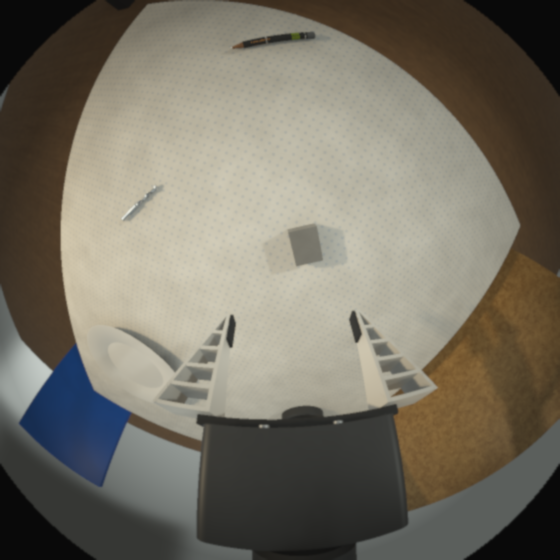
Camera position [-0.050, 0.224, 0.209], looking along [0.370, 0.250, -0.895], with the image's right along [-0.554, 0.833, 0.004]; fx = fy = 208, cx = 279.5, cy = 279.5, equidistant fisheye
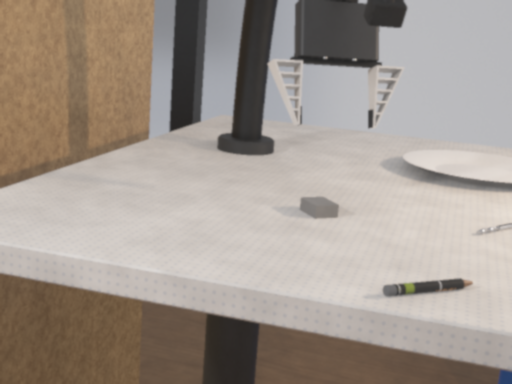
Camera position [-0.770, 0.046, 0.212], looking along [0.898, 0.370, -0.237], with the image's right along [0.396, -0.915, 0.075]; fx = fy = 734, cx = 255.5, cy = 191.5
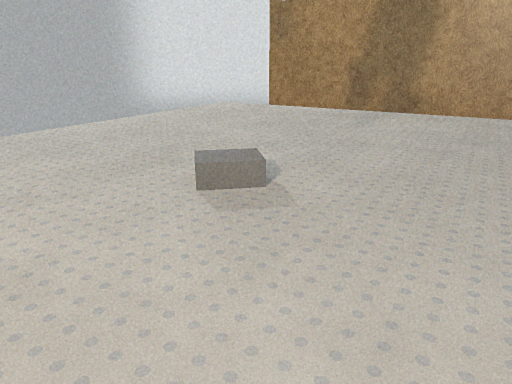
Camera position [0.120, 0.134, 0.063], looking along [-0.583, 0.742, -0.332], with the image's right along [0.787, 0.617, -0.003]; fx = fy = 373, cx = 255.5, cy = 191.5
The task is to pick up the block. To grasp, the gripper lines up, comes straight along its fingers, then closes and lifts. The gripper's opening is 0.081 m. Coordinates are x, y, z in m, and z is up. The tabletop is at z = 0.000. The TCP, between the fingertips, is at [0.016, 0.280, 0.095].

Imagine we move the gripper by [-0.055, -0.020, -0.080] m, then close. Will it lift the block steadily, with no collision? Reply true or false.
false

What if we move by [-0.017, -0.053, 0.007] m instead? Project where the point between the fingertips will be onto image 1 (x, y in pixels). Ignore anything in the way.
[234, 262]

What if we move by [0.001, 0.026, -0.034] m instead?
[314, 307]
